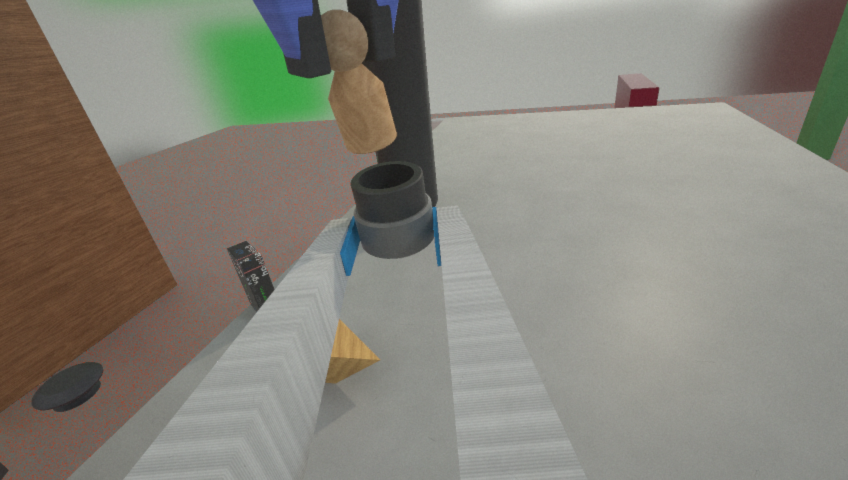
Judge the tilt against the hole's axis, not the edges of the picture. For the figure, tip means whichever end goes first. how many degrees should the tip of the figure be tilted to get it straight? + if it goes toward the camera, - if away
+6°
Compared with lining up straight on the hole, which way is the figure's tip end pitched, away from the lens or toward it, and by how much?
Away from the lens, 6°
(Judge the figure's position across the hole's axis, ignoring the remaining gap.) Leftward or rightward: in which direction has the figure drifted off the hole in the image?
Leftward
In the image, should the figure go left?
No
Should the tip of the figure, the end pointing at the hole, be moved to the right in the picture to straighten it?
No
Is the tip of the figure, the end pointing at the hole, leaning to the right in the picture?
Yes
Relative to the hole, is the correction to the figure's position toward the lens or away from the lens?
Toward the lens
